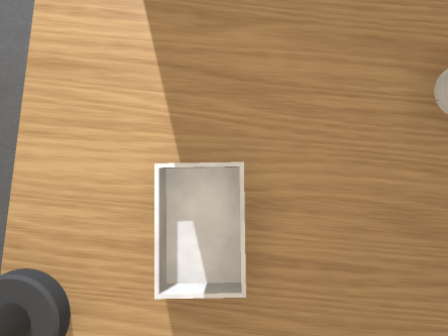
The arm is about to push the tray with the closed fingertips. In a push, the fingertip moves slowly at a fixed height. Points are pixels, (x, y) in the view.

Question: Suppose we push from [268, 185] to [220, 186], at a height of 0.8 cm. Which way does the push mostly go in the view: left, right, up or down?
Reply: left

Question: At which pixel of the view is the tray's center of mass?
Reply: [202, 226]

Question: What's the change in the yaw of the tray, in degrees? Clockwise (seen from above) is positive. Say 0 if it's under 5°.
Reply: -19
